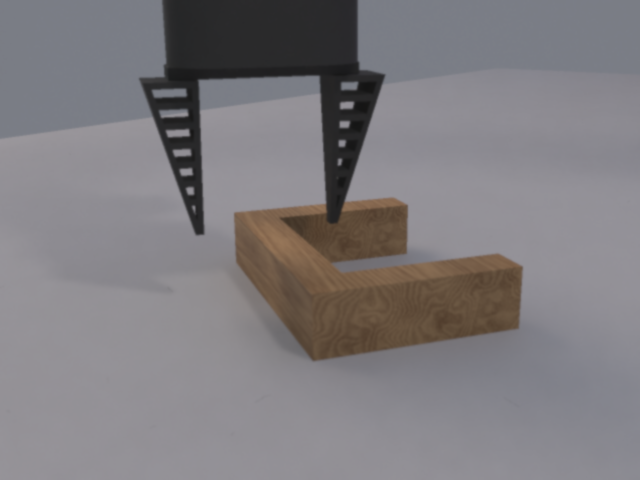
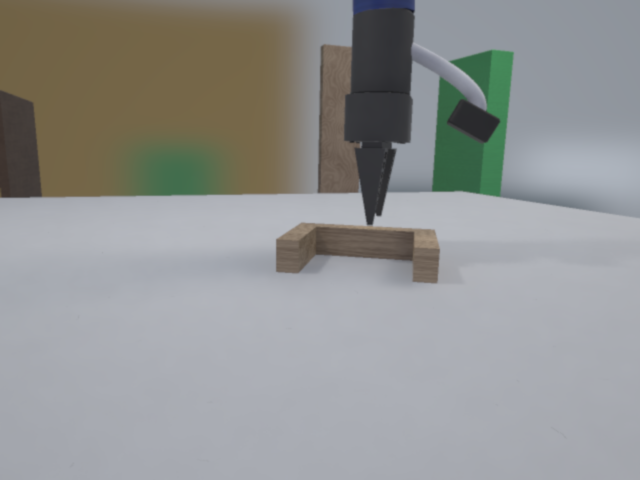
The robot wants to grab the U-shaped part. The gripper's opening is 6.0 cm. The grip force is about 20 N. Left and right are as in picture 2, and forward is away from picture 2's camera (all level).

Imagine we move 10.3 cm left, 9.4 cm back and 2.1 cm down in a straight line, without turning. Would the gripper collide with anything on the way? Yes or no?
Yes
